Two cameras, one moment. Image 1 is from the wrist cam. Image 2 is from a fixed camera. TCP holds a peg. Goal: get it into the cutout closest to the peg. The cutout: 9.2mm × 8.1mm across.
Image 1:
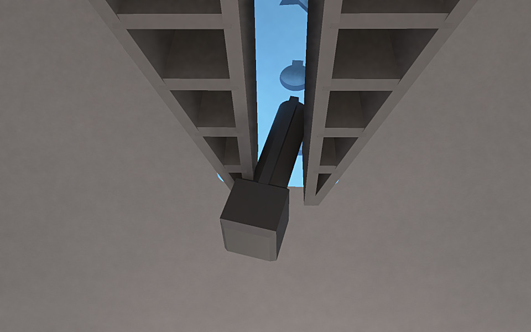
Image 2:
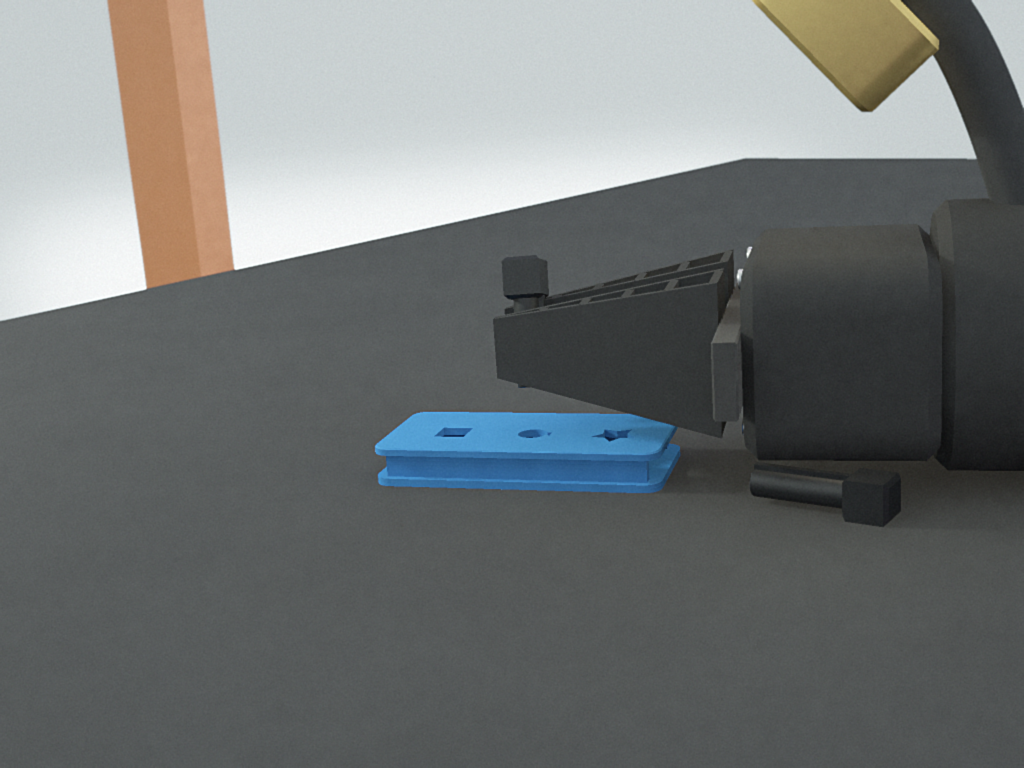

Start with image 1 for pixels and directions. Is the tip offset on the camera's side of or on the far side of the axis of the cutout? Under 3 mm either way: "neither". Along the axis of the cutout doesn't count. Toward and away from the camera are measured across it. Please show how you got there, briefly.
Image 1: tip at (294, 112), cutout at (296, 78)
Image 2: tip at (531, 387), cutout at (532, 433)
Let g be the gap along the axis, d the offset away from image 1's camera, and s the offset to the right in image 1
s ≈ -0.6 mm
In image 1 it looks 7.5 mm out along the axis: 0.61 g + 0.79 d = 7.5
In image 2 it looks 12.6 mm out along the axis: 0.96 g + 0.05 d - 0.28 s = 12.6
Solving: g = 13.0 mm, d = -0.5 mm
Answer: neither
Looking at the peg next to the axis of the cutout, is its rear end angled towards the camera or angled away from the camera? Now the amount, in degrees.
2° away
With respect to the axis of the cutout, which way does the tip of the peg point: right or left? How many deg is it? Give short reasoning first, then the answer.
Tip at (294, 112)
30 mm back along its center line: (256, 220)
If it were straight, that would be at (296, 220)
The difference has a component of 41.2 px left
At about 5.38 px/mm, that's 41.2 / 5.38 = 7.7 mm
Its rear end leans asin(7.7 / 30) = 15° that way, so its tip points right
Answer: 15° right
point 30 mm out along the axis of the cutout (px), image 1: (298, 169)
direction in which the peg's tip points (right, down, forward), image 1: [0.28, -0.75, 0.61]
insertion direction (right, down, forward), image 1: [0.03, -0.74, 0.67]
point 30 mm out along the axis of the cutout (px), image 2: (525, 326)
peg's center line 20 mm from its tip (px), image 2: (527, 313)
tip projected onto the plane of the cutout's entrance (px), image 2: (534, 432)
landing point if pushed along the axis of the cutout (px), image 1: (293, 76)
